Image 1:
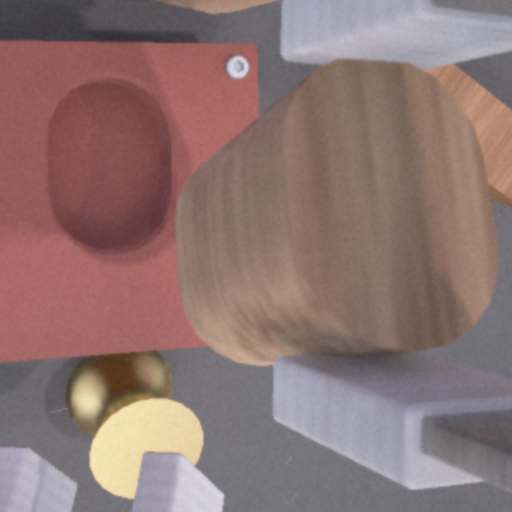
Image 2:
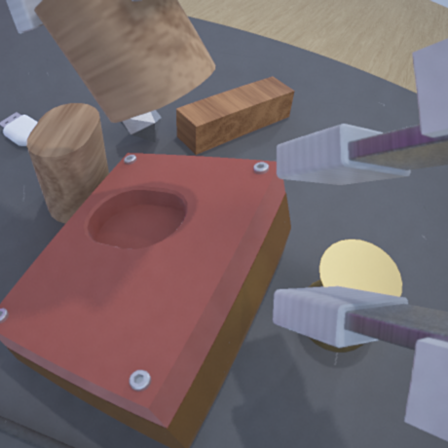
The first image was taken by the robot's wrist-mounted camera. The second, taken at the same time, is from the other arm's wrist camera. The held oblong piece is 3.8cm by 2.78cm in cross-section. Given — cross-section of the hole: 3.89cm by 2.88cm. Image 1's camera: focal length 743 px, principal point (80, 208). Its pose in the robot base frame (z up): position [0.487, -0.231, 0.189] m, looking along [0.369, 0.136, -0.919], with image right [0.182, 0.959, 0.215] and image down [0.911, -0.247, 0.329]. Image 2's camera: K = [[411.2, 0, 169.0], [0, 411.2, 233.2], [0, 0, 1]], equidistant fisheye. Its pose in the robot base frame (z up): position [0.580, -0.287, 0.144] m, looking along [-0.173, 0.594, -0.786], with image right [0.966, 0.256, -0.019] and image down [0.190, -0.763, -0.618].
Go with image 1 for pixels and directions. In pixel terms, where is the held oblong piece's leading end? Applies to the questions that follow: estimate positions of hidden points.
(252, 255)
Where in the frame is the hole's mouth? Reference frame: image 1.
(111, 163)
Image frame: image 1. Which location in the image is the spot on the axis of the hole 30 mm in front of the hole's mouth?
(153, 156)
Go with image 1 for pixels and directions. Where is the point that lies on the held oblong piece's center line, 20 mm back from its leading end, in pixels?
(307, 231)
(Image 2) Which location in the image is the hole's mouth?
(133, 214)
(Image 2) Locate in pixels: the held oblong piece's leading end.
(160, 92)
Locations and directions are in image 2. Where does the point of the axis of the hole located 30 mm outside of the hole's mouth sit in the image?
(100, 145)
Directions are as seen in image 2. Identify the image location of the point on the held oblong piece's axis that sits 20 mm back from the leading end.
(124, 36)
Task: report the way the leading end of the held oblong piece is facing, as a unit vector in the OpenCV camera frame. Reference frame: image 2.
[0.50, 0.71, 0.49]
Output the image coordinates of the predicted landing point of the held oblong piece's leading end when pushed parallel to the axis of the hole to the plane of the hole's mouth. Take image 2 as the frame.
(195, 193)
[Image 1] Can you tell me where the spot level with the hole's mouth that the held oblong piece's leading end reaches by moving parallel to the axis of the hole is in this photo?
(174, 242)
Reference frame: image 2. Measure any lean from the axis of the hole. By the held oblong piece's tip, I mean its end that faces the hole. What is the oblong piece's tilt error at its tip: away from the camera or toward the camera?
The tip is off by 10° toward the camera.
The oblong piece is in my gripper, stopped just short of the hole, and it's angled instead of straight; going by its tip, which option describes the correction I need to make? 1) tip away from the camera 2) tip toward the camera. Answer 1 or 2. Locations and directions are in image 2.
1
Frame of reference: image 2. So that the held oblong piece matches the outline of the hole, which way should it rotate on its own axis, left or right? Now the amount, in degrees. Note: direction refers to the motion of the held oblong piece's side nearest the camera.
3 degrees right
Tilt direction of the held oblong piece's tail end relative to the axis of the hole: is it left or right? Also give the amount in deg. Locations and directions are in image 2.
11 degrees left
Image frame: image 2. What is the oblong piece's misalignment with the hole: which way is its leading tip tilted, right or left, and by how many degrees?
Right, 11 degrees
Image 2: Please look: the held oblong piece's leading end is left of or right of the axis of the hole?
Right
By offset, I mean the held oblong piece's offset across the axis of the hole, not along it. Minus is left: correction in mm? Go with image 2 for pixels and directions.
-23.1 mm
